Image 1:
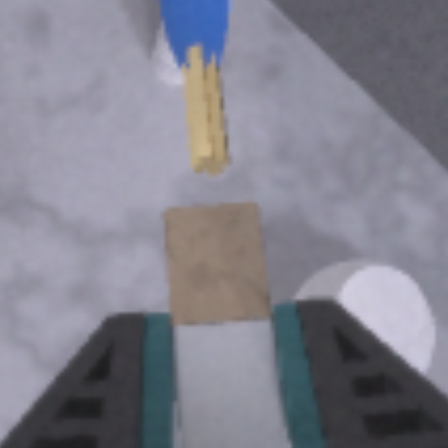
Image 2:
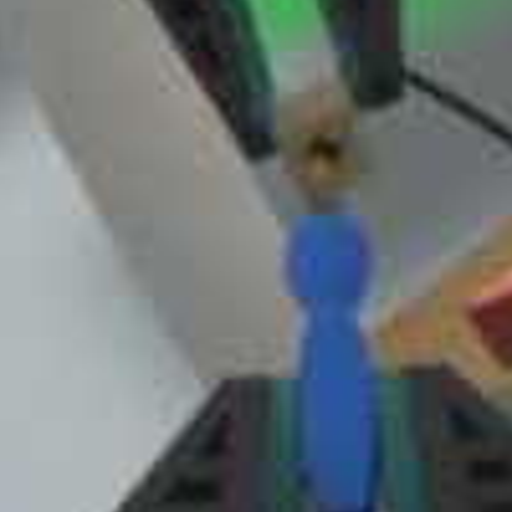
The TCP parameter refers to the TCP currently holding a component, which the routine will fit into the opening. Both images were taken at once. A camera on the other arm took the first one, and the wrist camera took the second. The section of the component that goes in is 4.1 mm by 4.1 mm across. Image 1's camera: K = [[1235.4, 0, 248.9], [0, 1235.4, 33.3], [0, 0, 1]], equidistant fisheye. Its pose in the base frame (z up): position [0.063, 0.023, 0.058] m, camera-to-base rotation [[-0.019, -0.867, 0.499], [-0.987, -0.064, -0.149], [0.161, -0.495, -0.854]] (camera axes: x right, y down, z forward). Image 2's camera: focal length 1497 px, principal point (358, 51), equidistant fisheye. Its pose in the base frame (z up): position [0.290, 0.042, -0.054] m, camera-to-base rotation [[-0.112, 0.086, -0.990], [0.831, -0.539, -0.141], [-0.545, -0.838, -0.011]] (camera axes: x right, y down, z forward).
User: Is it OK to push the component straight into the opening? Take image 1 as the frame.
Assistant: Not yet. Twist the component 17° counterclockwise, as seen from its tail end. Then slide it straight in.
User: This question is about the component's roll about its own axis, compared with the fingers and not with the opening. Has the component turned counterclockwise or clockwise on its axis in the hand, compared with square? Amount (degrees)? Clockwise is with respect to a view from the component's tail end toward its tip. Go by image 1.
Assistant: Can't tell exactly from this view: somewhere between 5° clockwise and 32° counterclockwise. I'd look again from closer, or from another side.
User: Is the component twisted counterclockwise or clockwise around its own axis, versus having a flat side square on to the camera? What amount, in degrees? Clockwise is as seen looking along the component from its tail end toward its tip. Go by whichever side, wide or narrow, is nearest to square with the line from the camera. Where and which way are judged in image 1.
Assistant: Hard to tell from this view: probably between 58° clockwise and 11° clockwise. A closer look or another angle would help.
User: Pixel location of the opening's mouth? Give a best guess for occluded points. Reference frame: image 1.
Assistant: (212, 228)
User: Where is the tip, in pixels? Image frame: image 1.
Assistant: (210, 166)
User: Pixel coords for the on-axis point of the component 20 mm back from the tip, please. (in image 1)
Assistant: (197, 32)
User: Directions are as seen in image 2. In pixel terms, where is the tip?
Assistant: (320, 174)
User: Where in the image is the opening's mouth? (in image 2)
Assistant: (324, 154)
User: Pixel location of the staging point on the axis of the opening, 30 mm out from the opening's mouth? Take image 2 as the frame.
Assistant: (331, 244)
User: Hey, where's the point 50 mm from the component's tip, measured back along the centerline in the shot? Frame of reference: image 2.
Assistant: (334, 359)
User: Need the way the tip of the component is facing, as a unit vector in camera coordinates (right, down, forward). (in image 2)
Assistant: [-0.05, -0.24, 0.97]
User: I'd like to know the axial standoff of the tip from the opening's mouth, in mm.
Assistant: 8 mm
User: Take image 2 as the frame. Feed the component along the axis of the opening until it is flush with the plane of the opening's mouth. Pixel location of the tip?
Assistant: (319, 153)
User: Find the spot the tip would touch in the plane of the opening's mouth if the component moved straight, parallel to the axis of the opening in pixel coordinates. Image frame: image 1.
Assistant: (216, 226)
